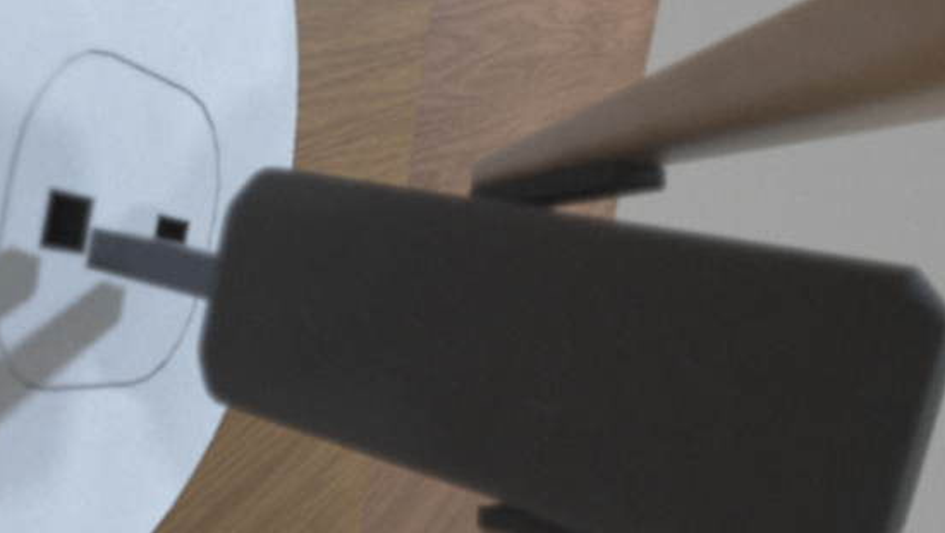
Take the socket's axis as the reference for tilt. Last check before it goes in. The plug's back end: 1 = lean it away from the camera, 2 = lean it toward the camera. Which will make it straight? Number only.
1
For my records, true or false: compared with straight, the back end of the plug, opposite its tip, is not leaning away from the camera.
True
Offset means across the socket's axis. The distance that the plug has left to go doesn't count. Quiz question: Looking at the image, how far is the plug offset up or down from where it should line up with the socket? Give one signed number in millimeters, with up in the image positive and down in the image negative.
-1.5 mm
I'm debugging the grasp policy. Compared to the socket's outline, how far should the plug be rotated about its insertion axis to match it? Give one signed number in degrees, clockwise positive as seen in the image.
1.7°
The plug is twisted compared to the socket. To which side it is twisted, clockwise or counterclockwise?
Counterclockwise
